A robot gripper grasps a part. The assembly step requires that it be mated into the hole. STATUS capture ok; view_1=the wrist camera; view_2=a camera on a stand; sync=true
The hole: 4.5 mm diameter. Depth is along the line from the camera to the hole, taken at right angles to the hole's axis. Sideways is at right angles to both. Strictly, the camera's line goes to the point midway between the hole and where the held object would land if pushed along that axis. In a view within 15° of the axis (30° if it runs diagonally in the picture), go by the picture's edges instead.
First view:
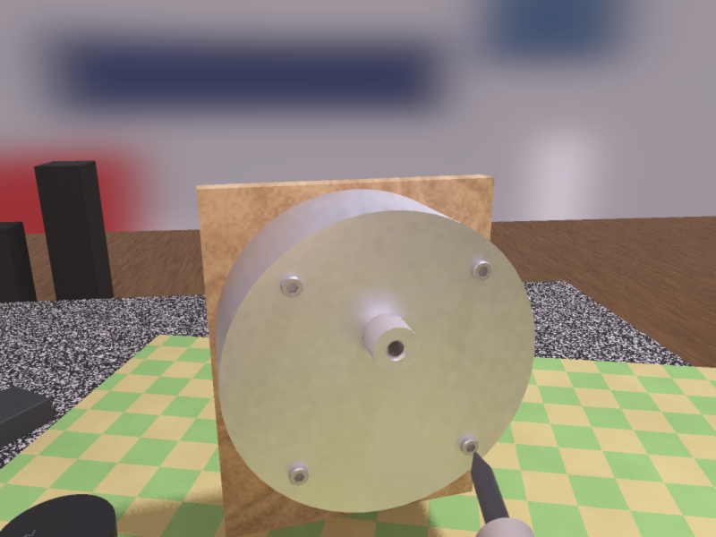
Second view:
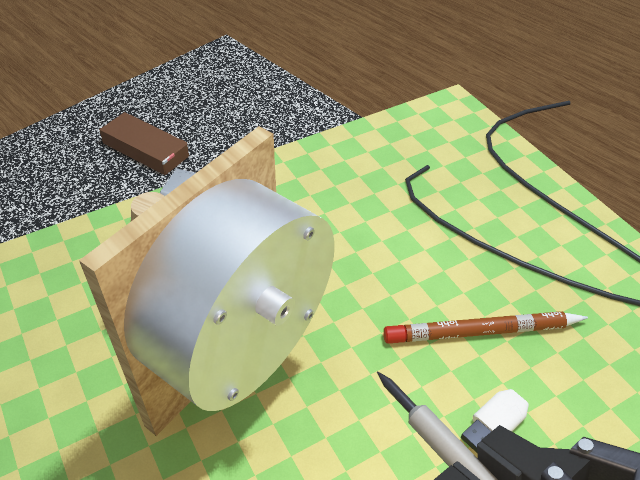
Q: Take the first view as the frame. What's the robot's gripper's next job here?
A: Swing the part's back end 12° right and 9° to the far side, pivoting on its tip. Shift the part 0.5 mm to the near side. Then guide it straight in.
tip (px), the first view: [475, 452]
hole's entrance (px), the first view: [396, 350]
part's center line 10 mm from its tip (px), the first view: [486, 488]
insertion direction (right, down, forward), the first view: [-0.26, -0.28, 0.92]
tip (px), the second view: [377, 371]
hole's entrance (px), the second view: [285, 312]
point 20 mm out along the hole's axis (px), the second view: [324, 337]
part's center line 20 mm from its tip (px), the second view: [413, 410]
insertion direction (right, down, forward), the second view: [-0.80, -0.45, 0.40]
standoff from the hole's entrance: 44.6 mm
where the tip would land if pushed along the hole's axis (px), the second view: [285, 312]
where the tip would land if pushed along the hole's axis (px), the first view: [397, 351]
